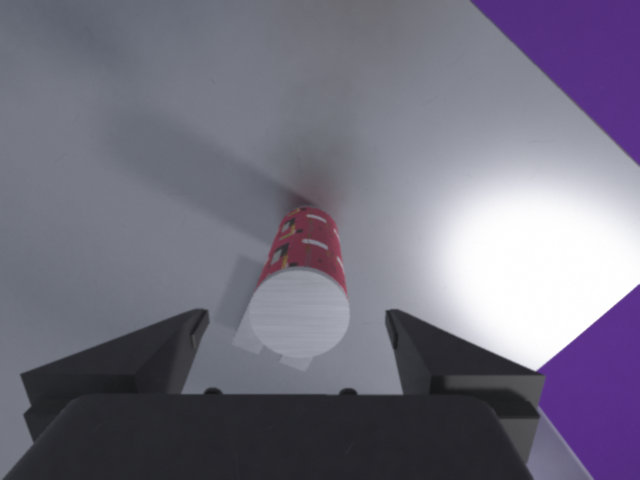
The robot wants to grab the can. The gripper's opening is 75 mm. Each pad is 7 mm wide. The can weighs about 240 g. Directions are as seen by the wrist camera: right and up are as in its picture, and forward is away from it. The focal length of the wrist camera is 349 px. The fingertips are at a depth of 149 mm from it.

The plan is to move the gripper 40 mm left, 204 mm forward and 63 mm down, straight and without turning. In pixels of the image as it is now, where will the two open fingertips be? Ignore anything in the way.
[233, 334] and [307, 334]

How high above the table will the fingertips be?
-6 mm

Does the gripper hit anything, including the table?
Yes

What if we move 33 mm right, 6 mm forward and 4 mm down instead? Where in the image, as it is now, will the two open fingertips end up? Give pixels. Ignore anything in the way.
[287, 322] and [456, 322]

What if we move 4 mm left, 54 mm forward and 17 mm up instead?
[231, 265] and [359, 265]

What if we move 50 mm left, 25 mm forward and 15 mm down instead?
[125, 335] and [276, 335]

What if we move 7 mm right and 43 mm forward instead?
[247, 298] and [384, 299]

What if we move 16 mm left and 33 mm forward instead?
[198, 302] and [342, 302]

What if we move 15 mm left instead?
[173, 315] and [348, 316]

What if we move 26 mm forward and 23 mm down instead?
[225, 349] and [375, 350]

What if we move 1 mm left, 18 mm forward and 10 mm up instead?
[220, 285] and [377, 286]
